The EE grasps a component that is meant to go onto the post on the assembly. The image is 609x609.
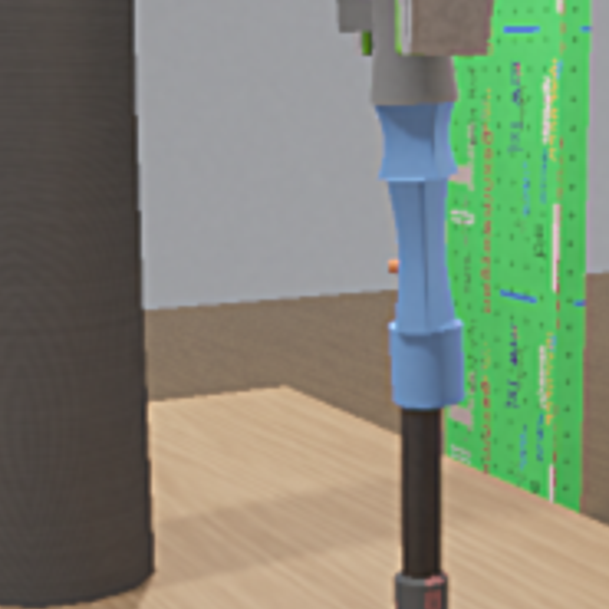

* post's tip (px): (420, 406)
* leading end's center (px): (429, 400)
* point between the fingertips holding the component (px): (418, 56)
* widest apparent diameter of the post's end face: 42 px
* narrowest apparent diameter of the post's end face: 9 px
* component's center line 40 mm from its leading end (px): (415, 110)
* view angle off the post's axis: 77°
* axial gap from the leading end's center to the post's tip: 0.9 mm
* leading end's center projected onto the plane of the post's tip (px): (429, 406)
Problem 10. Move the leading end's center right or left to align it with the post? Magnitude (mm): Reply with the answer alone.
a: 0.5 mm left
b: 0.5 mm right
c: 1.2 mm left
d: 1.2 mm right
c
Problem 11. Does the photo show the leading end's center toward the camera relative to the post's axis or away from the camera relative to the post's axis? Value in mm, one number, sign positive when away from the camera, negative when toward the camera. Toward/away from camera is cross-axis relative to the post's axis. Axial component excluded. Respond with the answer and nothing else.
0.2
